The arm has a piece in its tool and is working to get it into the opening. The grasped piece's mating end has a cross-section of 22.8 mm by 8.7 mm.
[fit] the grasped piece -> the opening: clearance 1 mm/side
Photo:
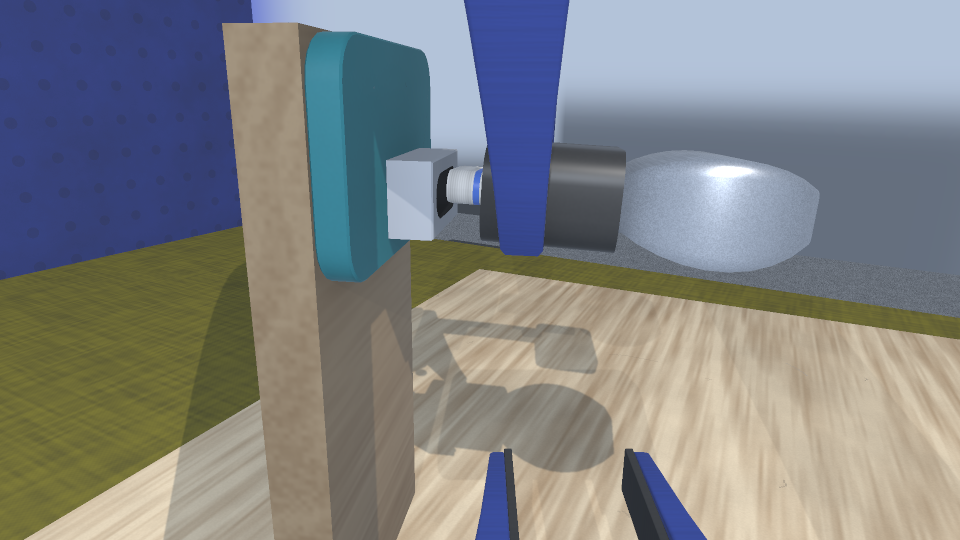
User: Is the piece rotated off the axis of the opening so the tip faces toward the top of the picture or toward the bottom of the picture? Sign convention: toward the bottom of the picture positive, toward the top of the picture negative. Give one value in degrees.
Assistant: -2
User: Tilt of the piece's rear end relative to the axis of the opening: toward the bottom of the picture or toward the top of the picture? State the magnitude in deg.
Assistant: 2° down
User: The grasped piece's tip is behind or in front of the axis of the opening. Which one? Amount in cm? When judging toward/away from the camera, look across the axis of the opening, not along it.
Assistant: 0.05 cm in front
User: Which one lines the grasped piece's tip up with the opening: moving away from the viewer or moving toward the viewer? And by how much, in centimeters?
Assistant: 0.05 cm away
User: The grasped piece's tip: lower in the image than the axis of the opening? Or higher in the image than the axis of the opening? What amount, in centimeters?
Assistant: 0.22 cm higher
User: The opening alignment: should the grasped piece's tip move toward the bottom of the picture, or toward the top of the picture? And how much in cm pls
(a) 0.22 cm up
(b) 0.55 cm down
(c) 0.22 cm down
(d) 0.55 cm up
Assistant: c
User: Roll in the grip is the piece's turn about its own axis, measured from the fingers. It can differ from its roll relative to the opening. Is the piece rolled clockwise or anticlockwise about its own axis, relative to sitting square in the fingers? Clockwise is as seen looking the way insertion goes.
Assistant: clockwise
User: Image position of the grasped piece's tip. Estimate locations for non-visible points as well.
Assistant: (454, 183)
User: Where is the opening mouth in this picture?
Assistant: (446, 191)
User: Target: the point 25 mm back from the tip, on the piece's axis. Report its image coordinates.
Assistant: (547, 190)
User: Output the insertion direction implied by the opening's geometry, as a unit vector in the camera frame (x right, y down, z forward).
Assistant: [-0.99, -0.06, 0.14]
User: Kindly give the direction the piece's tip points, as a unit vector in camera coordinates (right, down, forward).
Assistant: [-0.99, -0.10, 0.14]
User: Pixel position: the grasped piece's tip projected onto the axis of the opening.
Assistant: (454, 191)
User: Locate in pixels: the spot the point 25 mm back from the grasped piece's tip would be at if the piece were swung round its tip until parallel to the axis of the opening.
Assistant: (547, 186)
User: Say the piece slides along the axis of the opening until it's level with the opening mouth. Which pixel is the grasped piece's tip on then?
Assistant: (446, 182)
